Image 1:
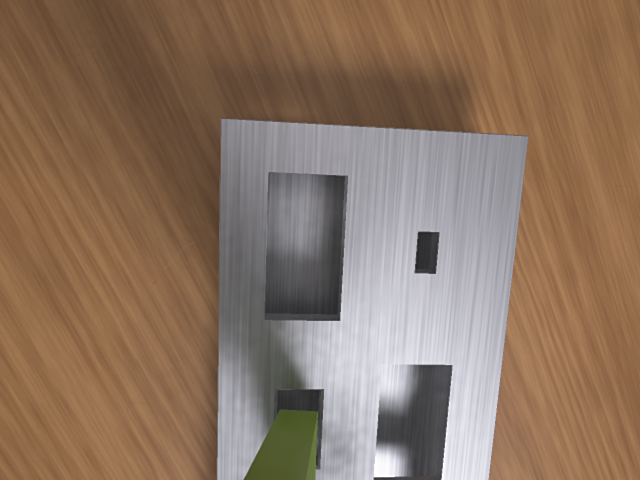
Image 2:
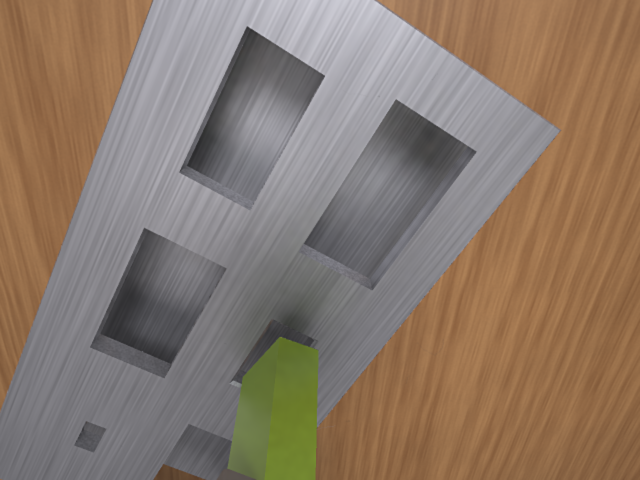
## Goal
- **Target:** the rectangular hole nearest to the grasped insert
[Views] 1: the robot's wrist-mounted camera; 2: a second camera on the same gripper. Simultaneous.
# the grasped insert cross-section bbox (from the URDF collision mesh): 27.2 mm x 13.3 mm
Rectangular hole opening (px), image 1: (298, 429)
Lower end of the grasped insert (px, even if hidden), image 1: (297, 450)
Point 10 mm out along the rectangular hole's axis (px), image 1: (299, 447)
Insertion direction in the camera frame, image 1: [-0.09, -0.15, 0.98]
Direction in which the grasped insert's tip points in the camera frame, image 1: [0.04, 0.13, 0.99]
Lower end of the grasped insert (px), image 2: (279, 362)
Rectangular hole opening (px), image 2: (272, 362)
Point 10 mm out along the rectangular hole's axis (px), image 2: (269, 384)
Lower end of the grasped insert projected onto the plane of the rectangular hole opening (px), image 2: (280, 353)
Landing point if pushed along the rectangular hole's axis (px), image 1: (296, 442)
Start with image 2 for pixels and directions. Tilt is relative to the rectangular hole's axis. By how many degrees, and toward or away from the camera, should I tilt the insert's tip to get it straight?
17.9 degrees, away from the camera.
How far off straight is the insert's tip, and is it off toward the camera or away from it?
17.9°, toward the camera
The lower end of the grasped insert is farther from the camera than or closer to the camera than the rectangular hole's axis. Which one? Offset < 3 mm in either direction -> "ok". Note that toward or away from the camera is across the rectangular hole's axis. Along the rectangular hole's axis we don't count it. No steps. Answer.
Closer
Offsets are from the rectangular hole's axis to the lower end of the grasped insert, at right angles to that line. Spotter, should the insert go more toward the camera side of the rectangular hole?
No
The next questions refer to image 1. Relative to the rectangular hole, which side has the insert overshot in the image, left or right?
Left
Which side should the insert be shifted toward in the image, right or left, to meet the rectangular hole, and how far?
Right, 0.7 mm
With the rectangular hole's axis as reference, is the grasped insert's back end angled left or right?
Left
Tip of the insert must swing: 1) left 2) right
1
